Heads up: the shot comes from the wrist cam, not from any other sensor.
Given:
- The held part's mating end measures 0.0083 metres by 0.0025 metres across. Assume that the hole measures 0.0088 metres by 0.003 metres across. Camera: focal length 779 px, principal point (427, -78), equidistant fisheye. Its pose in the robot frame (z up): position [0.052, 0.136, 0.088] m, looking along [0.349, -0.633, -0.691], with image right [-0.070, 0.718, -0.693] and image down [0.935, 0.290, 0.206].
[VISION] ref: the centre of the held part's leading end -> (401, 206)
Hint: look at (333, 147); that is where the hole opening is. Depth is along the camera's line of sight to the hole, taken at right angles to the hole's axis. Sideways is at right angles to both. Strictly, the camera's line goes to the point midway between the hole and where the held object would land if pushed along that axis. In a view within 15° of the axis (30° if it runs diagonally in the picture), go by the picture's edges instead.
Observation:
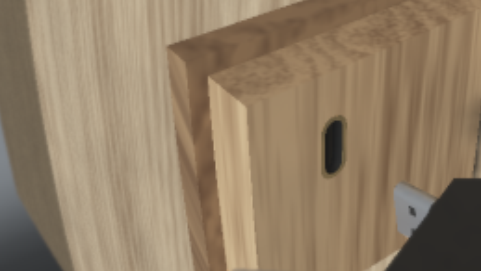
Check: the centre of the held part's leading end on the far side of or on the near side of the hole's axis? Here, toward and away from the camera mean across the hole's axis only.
Far side

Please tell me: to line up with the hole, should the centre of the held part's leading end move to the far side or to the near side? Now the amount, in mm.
Near side, 3.0 mm

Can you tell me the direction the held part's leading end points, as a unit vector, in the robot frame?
[0.11, -0.99, 0.03]

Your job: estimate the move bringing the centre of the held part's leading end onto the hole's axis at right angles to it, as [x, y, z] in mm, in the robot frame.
[-3.1, 0.0, 1.1]

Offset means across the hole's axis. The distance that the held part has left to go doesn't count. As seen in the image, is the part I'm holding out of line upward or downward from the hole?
downward

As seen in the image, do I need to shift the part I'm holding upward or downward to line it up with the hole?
upward

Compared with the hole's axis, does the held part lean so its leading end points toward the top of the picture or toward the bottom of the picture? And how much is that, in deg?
Down, 5.3°

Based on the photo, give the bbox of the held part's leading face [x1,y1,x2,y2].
[392, 180, 409, 231]

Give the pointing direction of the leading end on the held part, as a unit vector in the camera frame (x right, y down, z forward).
[-0.74, -0.18, 0.65]

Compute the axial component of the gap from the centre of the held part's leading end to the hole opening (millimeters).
11.9 mm

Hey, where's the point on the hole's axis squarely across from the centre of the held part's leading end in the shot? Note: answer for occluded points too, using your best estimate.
(396, 191)

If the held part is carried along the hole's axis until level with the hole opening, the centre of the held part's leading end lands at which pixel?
(339, 162)
